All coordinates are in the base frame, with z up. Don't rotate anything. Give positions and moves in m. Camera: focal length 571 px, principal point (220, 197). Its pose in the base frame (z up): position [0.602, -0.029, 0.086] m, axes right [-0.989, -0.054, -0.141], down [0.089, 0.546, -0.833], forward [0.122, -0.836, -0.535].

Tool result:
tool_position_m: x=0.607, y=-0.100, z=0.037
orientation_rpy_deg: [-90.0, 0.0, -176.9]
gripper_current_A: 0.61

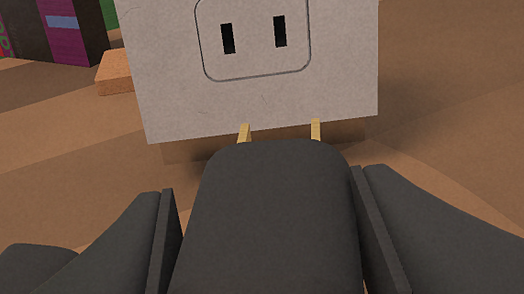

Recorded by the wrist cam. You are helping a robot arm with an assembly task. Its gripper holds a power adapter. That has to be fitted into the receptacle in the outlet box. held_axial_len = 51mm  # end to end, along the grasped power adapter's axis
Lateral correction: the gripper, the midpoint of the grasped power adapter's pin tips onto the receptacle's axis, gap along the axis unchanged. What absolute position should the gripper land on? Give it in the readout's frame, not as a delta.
x=0.609, y=-0.100, z=0.043

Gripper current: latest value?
0.61 A

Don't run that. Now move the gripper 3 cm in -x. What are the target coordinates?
x=0.577, y=-0.100, z=0.037
